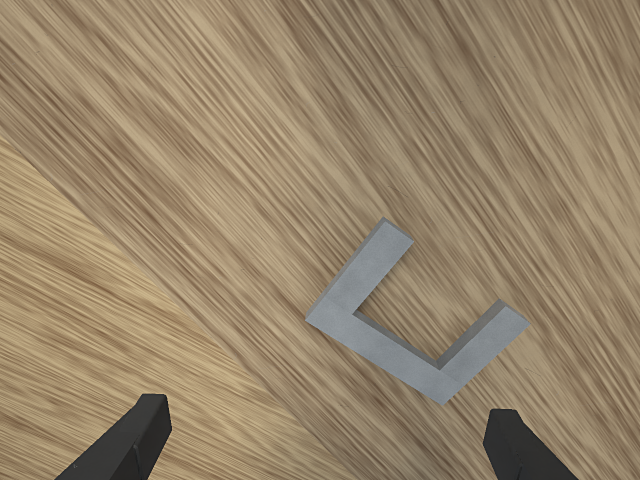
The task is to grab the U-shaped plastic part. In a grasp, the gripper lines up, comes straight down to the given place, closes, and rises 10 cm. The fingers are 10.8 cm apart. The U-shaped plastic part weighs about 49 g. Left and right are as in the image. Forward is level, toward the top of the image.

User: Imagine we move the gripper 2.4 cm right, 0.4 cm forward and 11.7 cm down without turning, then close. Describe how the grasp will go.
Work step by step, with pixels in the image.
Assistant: Open fingertips: (282, 265) and (454, 270)
Their height above the table: 0.6 cm
Way in: clear.
The fingers overlap it by 0.4 cm from their tips.
Width at the pads: 3.6 cm
Once gripped, the pads press on it head-on.
Weight: about 49 g
Center of mass: (405, 327), 5.2 cm horizontally from the middle of where it's gripped
The pads can hold that.
Answer: It's held firmly, and lifts cleanly.

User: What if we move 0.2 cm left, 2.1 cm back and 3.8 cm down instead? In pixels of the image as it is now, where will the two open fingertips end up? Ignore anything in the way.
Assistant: (206, 383) and (442, 393)

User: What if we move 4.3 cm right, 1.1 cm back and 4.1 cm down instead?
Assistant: (304, 363) and (546, 372)

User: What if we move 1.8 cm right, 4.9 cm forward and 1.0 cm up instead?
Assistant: (194, 303) and (600, 318)
